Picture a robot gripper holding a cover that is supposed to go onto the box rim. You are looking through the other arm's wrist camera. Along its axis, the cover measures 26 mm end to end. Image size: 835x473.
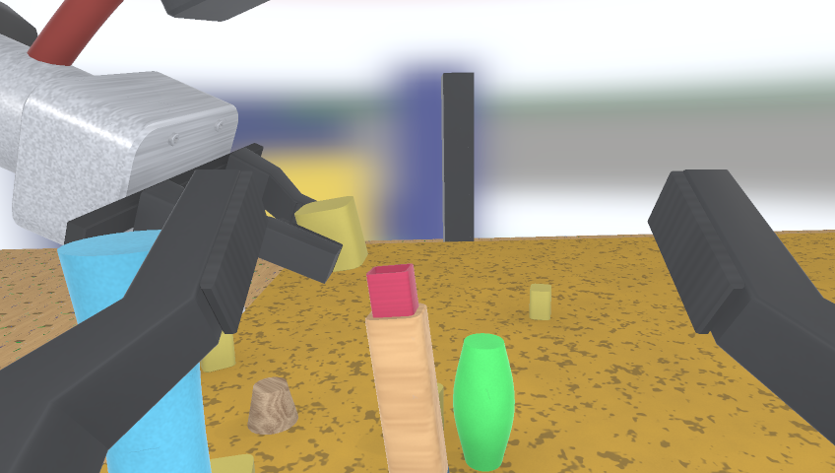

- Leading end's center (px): [340, 263]
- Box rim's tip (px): [389, 269]
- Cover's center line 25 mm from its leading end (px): [325, 207]
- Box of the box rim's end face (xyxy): [364, 263, 414, 275]
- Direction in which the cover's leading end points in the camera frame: [0.20, 0.93, 0.31]
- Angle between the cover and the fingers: 55 degrees
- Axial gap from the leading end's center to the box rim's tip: 3 mm
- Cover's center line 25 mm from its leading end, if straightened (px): [331, 205]
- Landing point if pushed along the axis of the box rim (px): [341, 269]
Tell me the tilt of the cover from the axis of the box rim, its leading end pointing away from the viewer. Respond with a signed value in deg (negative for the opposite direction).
8
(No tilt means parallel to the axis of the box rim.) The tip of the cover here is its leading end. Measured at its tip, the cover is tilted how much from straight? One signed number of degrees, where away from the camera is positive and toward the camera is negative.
+8°
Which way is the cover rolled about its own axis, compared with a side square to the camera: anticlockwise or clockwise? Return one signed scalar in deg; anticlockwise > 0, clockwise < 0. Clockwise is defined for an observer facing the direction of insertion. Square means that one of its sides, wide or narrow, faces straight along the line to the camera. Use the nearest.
-21
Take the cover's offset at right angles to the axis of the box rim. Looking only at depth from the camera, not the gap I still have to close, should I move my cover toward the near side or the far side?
Toward the near side.
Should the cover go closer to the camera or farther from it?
Closer
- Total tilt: 9 degrees
